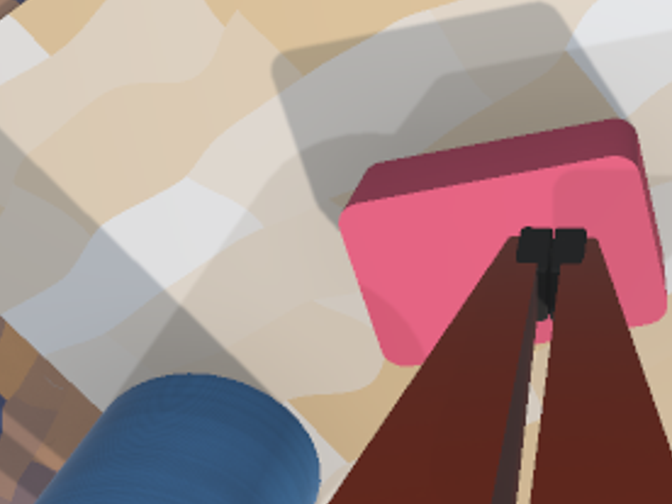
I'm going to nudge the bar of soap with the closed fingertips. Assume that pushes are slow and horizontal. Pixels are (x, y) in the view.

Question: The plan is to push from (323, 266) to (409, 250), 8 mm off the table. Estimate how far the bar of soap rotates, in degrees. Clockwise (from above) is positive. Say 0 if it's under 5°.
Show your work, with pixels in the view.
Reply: In the view, it goes mostly right.
The center of mass is at (511, 241). Projected to the push's height, it's at (513, 232).
The push's line passes through the center of mass.
Pushing right, through the center of mass, slides it with almost no turn.
Answer: 0
